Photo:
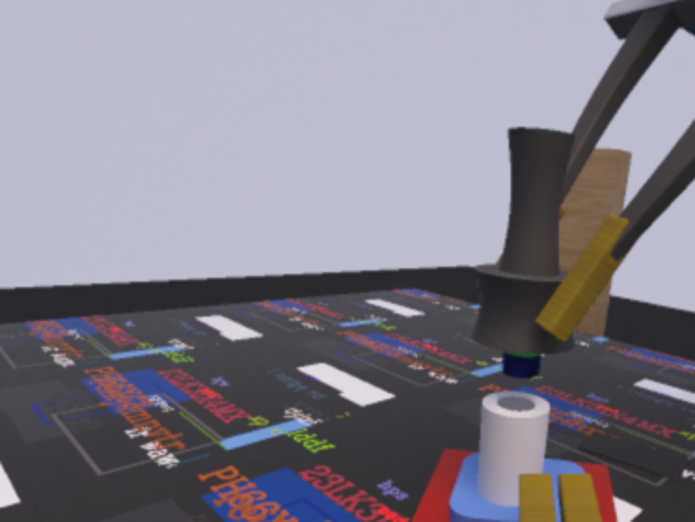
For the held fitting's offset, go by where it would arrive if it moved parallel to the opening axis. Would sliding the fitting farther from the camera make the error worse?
Yes
